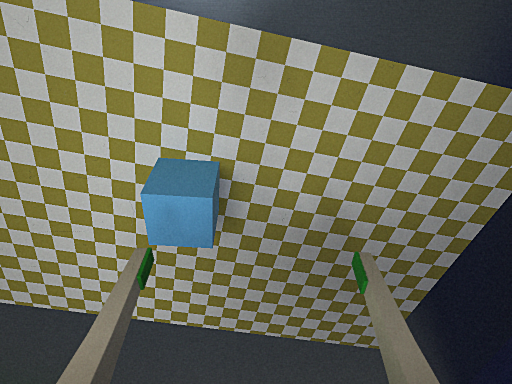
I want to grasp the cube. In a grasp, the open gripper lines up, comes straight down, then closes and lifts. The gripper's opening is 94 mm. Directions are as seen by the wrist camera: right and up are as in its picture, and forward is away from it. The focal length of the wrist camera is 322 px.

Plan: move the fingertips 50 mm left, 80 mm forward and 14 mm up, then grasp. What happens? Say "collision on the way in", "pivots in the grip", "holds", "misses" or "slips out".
holds

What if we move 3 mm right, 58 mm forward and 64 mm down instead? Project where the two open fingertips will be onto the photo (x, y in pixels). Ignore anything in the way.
(187, 334) and (331, 336)

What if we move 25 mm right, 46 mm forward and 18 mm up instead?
(217, 210) and (370, 213)
